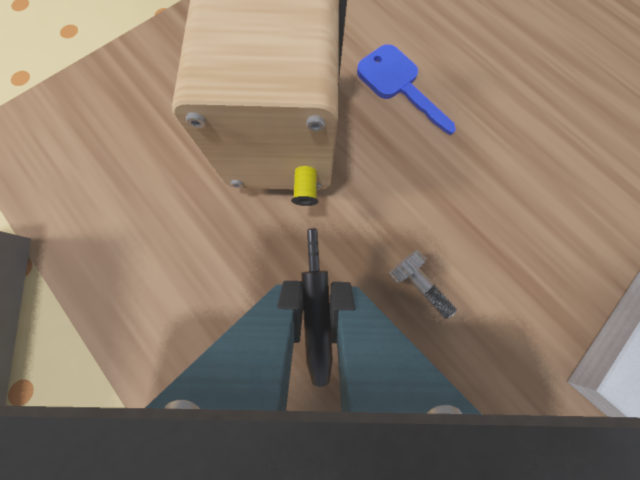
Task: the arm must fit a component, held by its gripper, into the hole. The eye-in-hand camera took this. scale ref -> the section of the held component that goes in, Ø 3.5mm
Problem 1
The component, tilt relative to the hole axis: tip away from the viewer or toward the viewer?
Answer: toward
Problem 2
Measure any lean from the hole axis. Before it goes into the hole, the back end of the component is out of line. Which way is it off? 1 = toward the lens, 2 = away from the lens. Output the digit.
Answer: 2
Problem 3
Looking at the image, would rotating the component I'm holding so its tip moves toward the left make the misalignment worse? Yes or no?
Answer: Yes
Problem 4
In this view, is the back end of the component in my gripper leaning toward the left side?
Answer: No
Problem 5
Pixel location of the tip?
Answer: (312, 228)
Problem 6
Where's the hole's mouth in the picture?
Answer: (304, 201)
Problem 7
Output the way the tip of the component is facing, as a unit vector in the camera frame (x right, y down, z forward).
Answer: [-0.06, -1.00, 0.01]
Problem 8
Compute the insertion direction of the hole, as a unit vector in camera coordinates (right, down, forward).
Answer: [0.02, -0.97, 0.24]
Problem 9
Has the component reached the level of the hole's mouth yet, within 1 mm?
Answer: no
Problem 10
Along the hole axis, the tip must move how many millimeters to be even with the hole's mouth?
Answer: 9.3 mm
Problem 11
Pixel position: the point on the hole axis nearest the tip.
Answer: (303, 228)
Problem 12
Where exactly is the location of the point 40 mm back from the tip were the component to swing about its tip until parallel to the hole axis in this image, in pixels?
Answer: (308, 362)
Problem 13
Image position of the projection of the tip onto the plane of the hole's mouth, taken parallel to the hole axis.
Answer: (312, 201)
